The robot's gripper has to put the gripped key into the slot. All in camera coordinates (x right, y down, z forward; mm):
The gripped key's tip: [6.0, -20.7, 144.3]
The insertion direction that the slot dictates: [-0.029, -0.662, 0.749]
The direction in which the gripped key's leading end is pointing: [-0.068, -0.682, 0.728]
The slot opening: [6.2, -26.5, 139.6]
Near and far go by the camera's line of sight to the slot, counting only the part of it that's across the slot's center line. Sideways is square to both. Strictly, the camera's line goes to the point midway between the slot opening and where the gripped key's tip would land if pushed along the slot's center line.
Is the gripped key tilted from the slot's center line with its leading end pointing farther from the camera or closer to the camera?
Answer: closer
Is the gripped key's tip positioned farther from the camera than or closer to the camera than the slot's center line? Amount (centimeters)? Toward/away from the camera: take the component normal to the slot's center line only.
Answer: 0.74 cm farther
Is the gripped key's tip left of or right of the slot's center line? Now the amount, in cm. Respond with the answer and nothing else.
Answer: 0.12 cm left
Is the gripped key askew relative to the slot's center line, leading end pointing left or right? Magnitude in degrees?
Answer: 2.0° left
